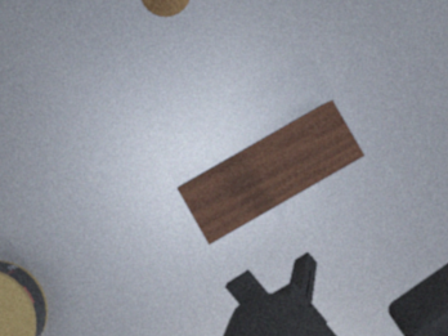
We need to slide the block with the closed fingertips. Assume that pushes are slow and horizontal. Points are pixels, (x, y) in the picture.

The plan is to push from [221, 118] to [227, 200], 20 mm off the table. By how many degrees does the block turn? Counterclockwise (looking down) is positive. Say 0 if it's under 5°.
26

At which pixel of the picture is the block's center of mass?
[267, 171]
